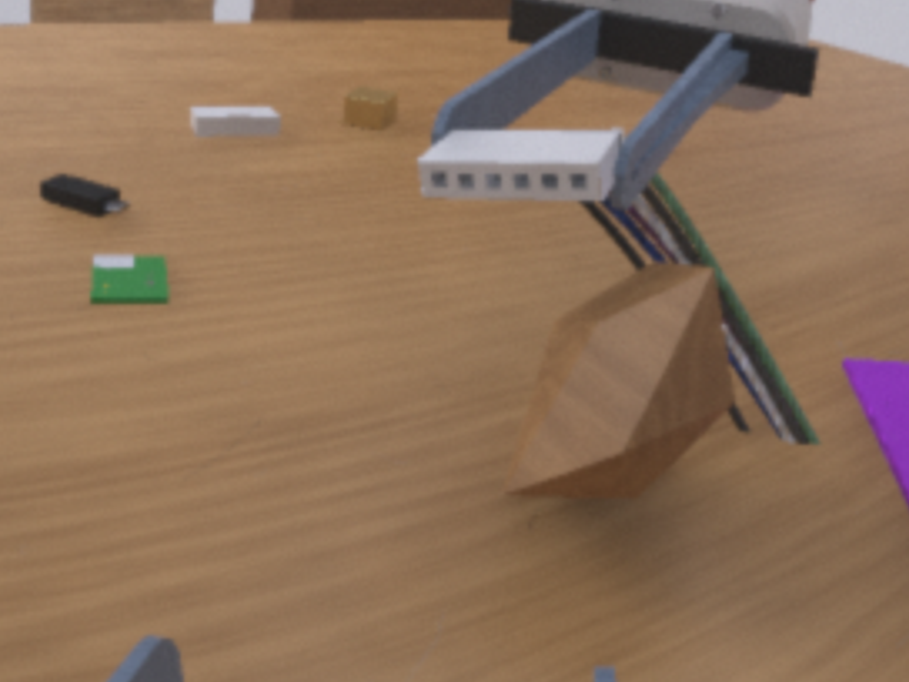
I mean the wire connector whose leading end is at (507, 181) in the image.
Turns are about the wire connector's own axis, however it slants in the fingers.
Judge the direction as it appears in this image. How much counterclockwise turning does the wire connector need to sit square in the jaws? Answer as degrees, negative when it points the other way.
-11
